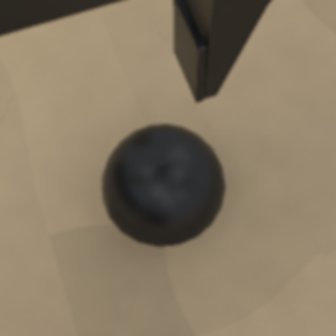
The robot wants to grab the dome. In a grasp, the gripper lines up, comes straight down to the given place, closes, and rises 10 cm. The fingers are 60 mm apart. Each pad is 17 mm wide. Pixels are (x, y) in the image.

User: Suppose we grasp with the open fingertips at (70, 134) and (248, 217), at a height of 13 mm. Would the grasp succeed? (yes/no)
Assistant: no
